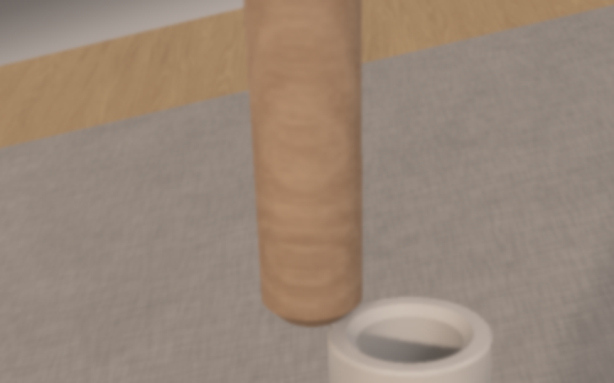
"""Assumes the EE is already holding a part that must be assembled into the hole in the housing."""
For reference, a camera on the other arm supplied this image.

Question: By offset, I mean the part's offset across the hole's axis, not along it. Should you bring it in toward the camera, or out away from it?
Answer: In toward the camera
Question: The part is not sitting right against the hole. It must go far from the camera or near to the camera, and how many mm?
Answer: Near to the camera, by 3.8 mm.
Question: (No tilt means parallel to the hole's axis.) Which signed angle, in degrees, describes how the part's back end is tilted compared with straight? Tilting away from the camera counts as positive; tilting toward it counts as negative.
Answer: -2°
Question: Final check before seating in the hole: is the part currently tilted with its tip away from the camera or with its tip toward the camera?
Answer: It is tilted with its tip 2° away from the camera.
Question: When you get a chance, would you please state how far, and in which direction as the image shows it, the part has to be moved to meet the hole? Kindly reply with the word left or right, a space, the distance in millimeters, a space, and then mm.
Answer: right 11.6 mm
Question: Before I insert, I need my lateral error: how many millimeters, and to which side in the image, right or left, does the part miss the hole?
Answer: 11.6 mm, left
